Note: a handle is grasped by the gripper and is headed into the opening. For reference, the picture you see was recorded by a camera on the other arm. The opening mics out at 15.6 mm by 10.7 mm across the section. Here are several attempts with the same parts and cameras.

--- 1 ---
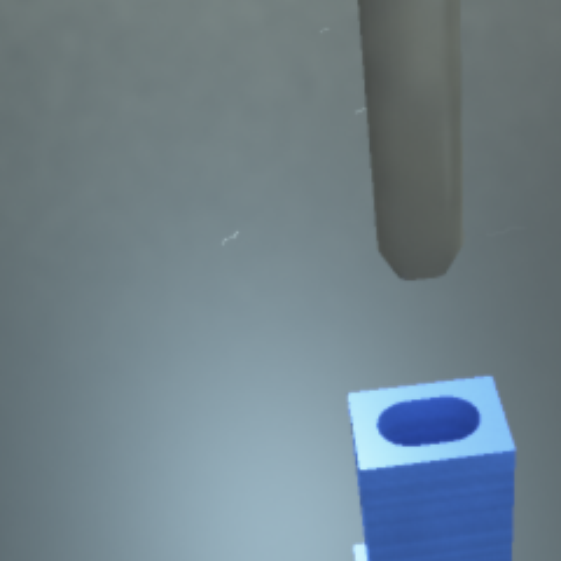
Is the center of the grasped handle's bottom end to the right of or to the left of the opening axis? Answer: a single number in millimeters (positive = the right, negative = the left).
0.0

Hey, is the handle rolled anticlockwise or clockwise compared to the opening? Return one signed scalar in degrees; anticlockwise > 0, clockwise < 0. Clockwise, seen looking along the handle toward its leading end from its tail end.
0

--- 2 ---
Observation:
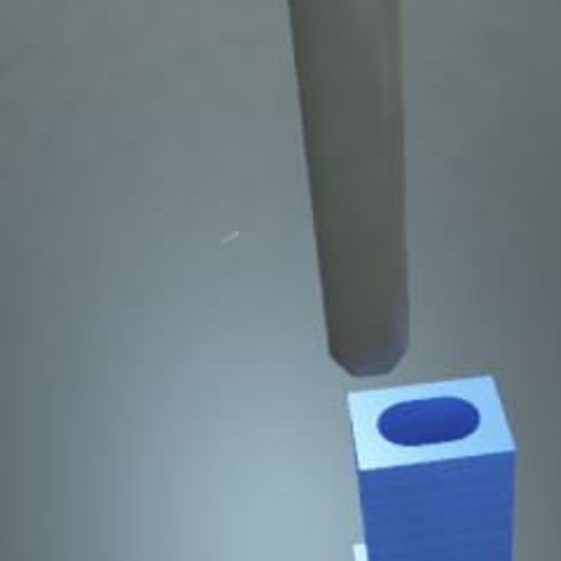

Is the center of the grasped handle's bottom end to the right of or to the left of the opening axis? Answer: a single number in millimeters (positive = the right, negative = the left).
-7.9

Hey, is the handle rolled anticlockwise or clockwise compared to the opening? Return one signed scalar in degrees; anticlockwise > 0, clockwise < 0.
1

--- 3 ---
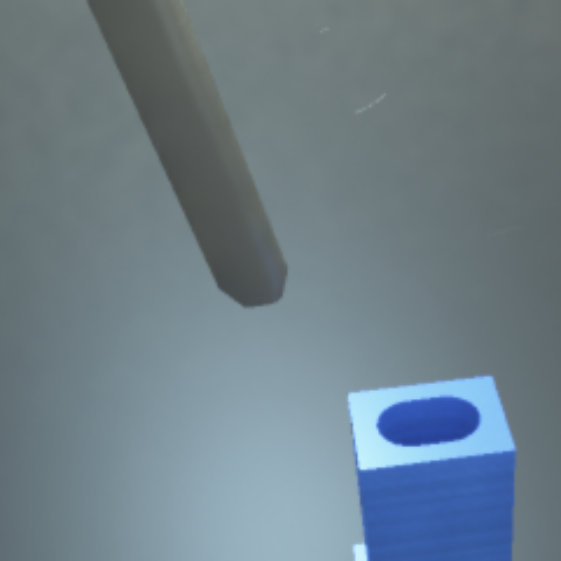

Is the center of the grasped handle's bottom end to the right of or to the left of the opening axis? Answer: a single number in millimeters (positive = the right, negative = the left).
-22.8

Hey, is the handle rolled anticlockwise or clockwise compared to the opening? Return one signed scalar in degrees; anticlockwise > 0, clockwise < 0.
-15

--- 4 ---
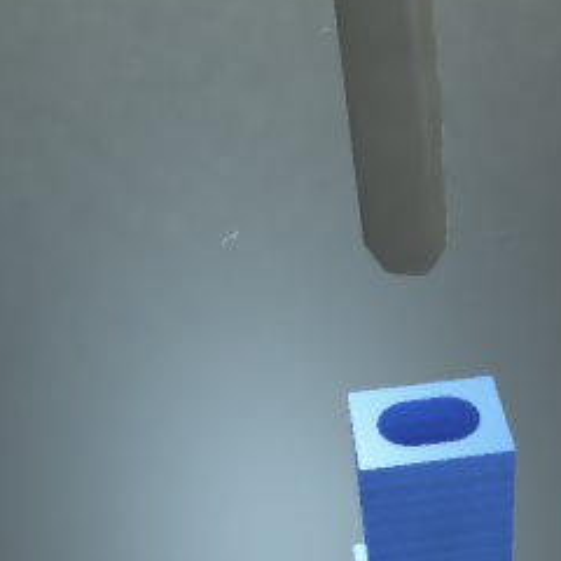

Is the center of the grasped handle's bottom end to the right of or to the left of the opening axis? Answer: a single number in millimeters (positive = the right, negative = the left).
-1.8

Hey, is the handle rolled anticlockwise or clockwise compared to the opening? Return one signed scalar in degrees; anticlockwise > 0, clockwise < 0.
-23

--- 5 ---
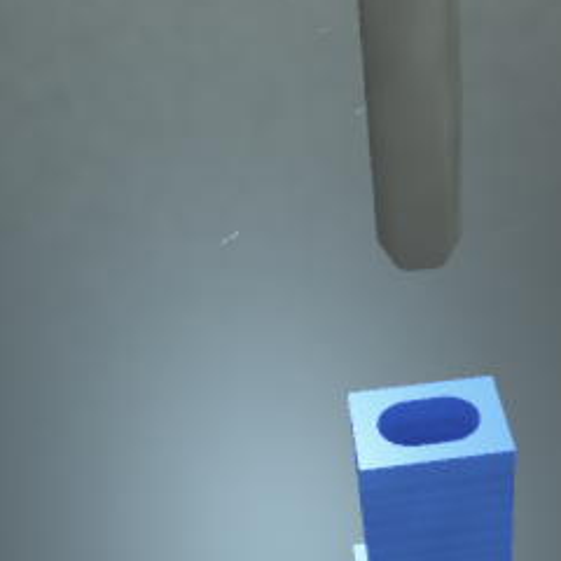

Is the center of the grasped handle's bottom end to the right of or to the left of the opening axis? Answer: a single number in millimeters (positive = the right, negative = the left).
0.0

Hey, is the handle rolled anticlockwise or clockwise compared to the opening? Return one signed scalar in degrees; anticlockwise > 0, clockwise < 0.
-2

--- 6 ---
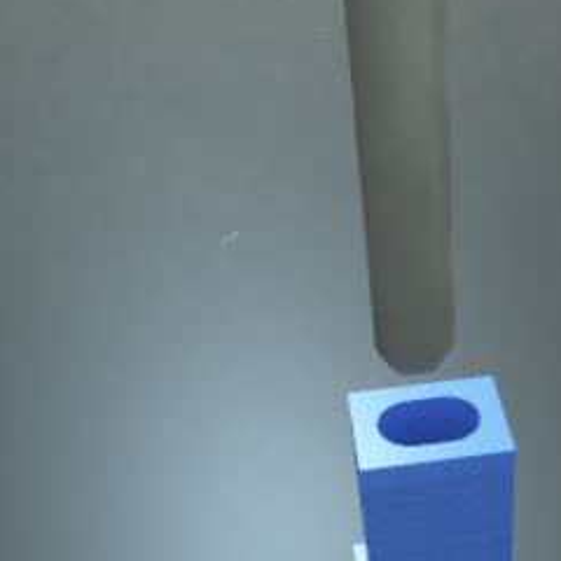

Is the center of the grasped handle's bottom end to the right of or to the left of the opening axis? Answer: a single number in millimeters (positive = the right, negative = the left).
-1.4

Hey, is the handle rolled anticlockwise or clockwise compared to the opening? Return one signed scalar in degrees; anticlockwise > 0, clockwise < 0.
0

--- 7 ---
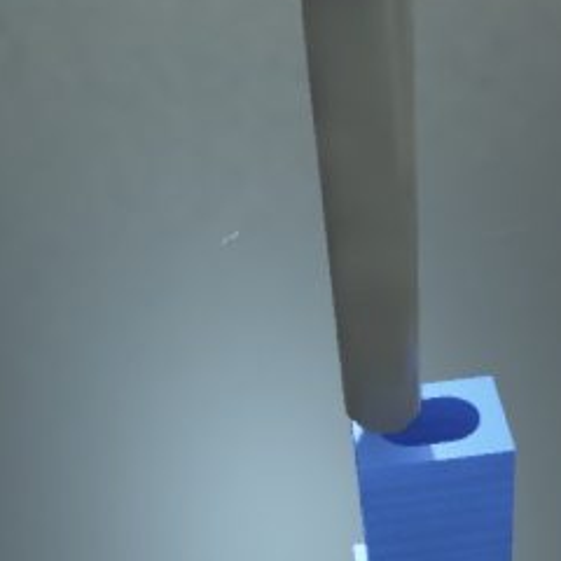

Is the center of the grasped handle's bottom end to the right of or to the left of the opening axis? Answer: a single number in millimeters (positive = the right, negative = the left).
-6.6

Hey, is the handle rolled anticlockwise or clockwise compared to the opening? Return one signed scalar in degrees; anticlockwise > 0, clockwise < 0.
-5

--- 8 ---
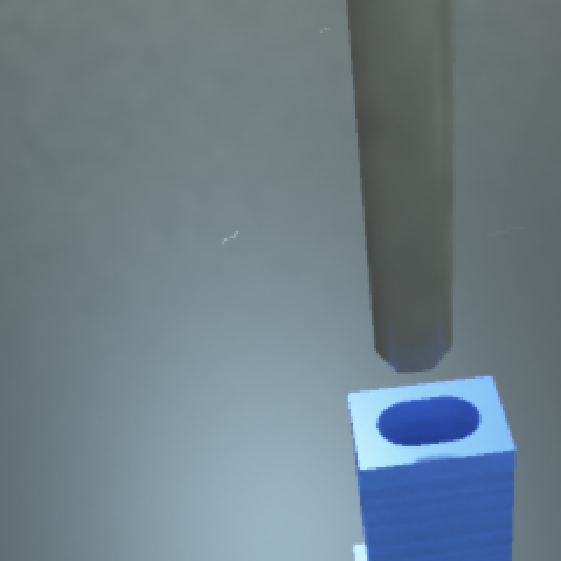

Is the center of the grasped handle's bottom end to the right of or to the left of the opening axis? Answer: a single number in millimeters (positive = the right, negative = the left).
-1.6

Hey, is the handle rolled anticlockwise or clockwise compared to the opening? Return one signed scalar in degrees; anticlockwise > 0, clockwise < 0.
0
